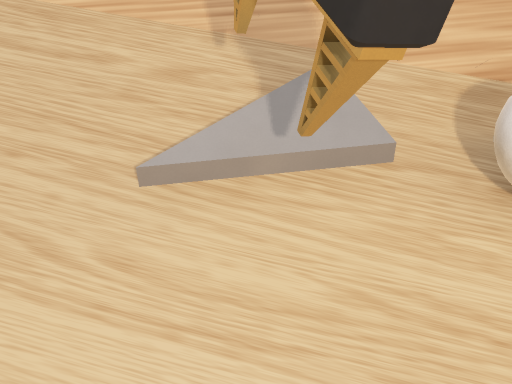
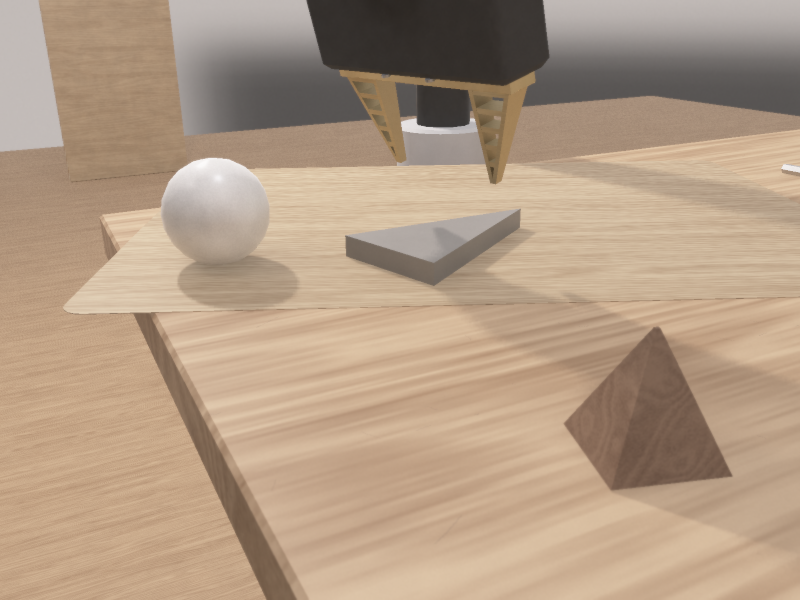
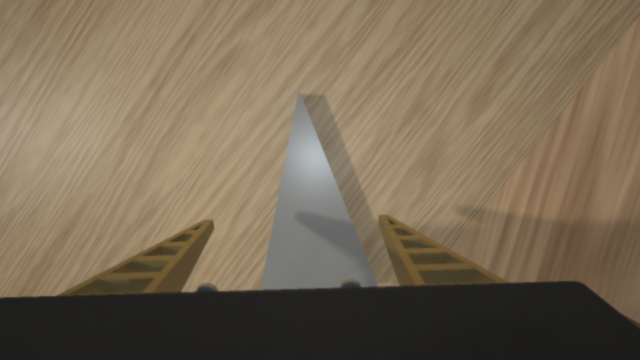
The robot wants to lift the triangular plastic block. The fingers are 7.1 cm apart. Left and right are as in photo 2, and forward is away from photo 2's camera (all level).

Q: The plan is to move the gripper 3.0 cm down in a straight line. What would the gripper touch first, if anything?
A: Nothing
